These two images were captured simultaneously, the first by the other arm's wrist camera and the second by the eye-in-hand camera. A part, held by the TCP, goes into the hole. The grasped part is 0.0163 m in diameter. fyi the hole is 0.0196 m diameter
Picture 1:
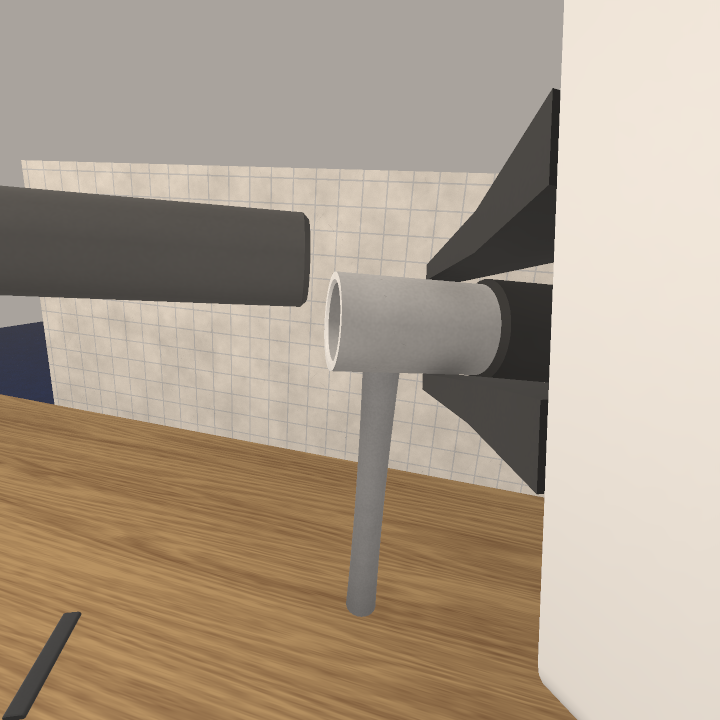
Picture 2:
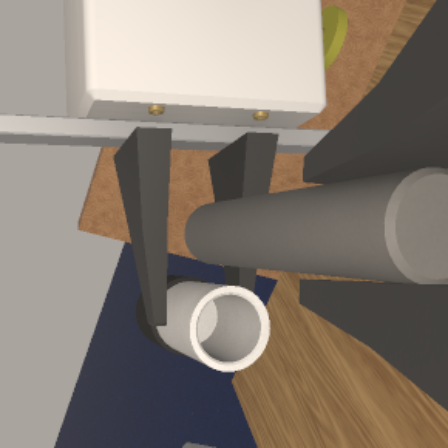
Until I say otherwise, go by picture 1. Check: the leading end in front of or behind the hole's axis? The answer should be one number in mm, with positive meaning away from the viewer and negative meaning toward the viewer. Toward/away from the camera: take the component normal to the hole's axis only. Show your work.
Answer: Picture 1: leading end at [306, 261], hole at [332, 321]
Picture 2: leading end at [212, 233], hole at [230, 328]
Let g be the gap along the axis, d the offset away from picture 1's camera, and s the offset downward in picture 1
s ≈ -12.0 mm
In picture 1 it looks 5.0 mm out along the axis: 0.99 g + 0.17 d + 0.01 s = 5.0
In picture 2 it looks -22.9 mm across the axis (down is positive): 0.98 d - 0.18 s = -22.9
Solving: g = 9.6 mm, d = -25.6 mm
=> -25.6

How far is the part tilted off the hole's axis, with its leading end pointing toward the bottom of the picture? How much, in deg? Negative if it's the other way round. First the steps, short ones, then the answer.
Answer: Leading end at [306, 261]
30 mm back along its center line: [120, 249]
If it were straight, that would be at [119, 243]
The difference has a component of 5.0 px toward the bottom of the picture
At about 6.38 px/mm, that's 5.0 / 6.38 = 0.8 mm
Its back end leans asin(0.8 / 30) = 2° that way, so its leading end points toward the top of the picture
=> -2
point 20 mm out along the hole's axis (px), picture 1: [248, 317]
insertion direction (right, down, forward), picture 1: [0.97, 0.03, 0.24]
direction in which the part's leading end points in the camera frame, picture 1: [0.98, 0.01, 0.21]
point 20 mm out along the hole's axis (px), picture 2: [258, 337]
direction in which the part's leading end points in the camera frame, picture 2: [-0.33, -0.03, 0.94]
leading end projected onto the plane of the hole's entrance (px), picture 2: [201, 235]
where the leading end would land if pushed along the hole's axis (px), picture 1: [358, 265]
